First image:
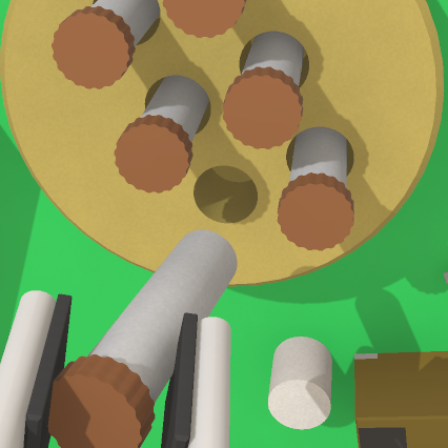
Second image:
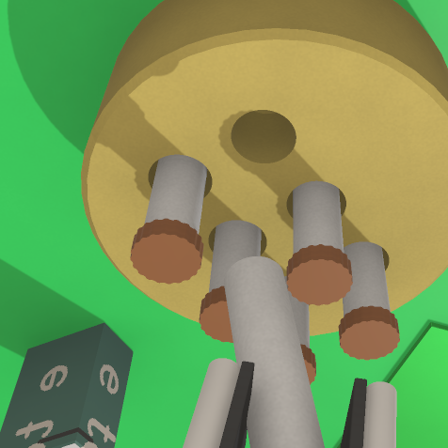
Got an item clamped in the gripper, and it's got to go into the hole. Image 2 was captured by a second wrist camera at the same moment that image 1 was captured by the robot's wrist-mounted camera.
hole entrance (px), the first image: (225, 194)
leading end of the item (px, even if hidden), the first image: (208, 256)
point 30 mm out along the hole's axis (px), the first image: (206, 259)
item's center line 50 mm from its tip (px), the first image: (97, 413)
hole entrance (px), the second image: (263, 137)
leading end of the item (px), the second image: (253, 275)
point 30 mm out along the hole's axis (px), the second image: (260, 216)
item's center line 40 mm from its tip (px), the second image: (286, 441)
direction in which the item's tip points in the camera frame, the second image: [-0.26, -0.68, 0.68]
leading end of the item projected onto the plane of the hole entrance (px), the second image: (259, 161)
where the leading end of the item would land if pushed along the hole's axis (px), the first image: (233, 168)
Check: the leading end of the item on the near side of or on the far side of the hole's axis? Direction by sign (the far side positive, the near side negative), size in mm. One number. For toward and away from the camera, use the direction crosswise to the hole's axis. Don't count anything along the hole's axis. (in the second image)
7.4
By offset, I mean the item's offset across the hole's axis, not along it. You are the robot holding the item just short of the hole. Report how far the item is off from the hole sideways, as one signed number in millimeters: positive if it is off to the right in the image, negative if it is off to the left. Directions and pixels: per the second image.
-0.8 mm
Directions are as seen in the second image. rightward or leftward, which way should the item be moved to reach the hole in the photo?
rightward
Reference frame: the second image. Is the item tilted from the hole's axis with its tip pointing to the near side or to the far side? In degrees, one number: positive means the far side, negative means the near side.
-2
